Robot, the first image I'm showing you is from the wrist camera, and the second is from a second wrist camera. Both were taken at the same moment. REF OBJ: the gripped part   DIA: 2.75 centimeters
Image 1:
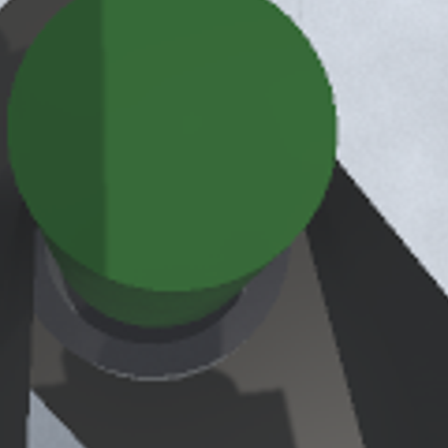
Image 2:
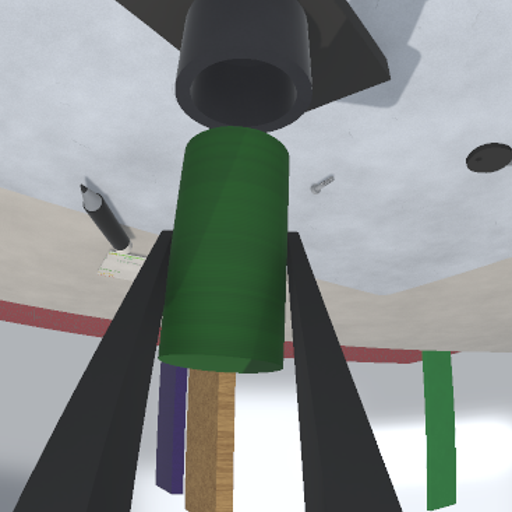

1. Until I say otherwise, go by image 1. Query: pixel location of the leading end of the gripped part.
(156, 216)
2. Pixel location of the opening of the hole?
(151, 236)
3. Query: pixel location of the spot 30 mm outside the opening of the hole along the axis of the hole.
(147, 202)
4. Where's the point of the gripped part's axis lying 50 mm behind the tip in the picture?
(171, 133)
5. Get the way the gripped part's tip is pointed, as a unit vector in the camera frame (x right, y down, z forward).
[-0.05, 0.12, 0.99]
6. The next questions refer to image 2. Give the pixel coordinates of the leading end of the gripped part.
(236, 157)
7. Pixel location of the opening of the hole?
(243, 95)
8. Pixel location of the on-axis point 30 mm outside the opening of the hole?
(239, 186)
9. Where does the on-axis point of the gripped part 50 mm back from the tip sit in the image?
(221, 350)
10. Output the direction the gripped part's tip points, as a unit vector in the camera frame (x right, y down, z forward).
[0.05, -0.90, 0.43]
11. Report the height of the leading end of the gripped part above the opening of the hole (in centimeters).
2.18 cm
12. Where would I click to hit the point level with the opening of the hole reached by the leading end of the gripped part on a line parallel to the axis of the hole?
(239, 94)
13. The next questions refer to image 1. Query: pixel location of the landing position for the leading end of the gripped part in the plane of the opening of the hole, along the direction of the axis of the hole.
(158, 239)
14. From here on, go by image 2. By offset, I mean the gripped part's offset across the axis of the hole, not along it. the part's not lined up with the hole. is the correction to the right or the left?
to the right
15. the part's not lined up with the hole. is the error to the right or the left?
to the left
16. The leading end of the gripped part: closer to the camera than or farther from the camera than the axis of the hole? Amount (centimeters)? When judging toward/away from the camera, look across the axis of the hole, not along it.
closer, 0.05 cm
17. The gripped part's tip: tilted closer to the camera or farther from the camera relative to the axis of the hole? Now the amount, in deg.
farther, 0.6 degrees
